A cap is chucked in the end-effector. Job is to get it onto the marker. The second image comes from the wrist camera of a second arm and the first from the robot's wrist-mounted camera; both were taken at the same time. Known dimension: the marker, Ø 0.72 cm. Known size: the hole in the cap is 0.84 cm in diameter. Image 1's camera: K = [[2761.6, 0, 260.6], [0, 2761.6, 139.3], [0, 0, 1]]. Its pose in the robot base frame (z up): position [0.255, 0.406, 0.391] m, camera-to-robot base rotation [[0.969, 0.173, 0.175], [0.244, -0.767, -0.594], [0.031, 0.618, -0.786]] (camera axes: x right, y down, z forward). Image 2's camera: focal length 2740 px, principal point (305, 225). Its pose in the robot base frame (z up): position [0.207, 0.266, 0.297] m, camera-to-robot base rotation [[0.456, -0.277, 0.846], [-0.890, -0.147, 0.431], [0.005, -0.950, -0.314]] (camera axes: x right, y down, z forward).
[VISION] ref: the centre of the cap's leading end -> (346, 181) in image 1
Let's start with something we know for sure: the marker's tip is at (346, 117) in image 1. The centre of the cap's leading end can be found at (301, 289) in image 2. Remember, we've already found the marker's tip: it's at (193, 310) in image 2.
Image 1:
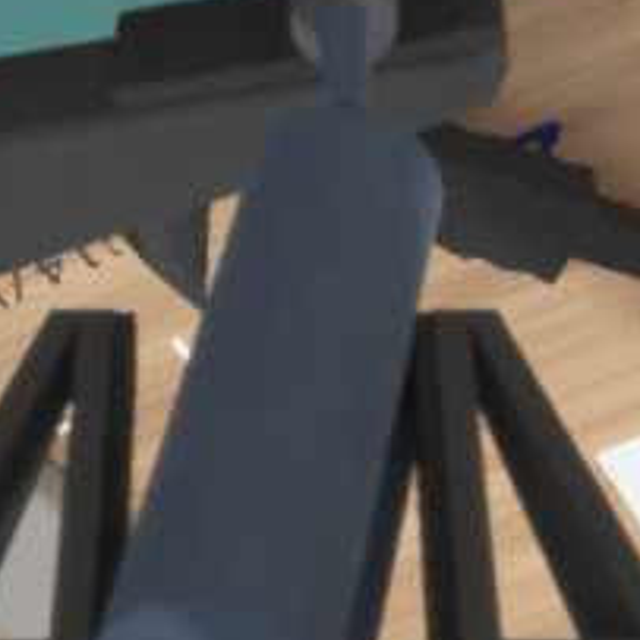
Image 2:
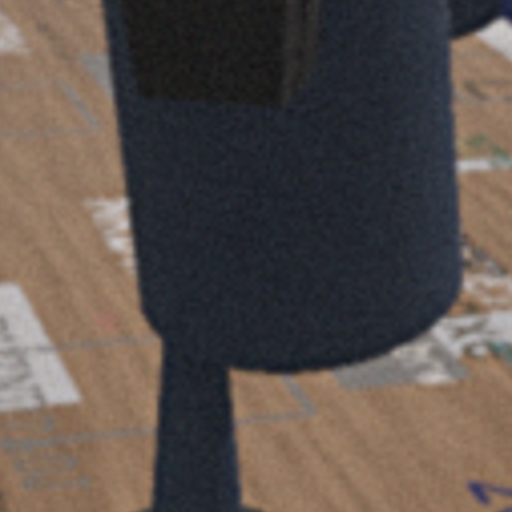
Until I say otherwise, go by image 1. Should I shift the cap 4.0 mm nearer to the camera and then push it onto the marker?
Not yet. Swing the cap's rear end 10° to the right and 3° further from the camera, pivoting on its leading end. Then make that move, and slide it straight on.
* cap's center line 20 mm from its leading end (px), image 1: (286, 402)
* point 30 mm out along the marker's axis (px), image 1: (356, 483)
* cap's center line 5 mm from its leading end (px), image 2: (290, 166)
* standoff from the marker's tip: 1.2 mm
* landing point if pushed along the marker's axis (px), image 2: (301, 319)
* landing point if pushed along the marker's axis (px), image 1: (346, 169)

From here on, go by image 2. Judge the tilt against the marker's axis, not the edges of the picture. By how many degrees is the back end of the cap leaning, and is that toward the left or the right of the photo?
5°, toward the left.
